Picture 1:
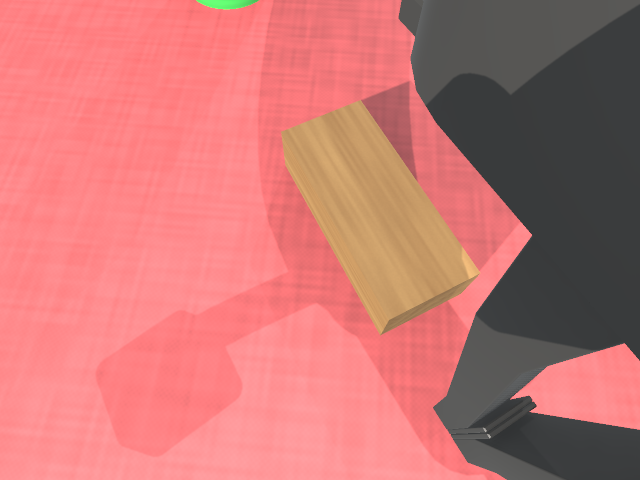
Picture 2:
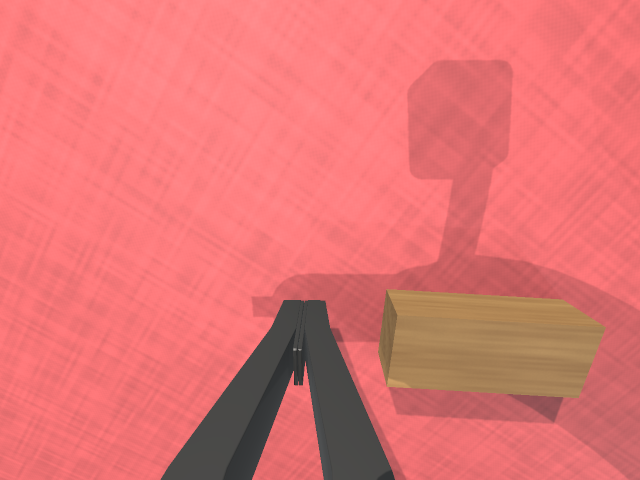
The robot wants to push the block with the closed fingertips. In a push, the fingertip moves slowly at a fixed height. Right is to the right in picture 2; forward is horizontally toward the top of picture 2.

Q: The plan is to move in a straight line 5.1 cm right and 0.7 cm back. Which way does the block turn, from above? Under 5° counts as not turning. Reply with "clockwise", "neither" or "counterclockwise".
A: neither

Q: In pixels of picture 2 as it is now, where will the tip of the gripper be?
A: (412, 329)
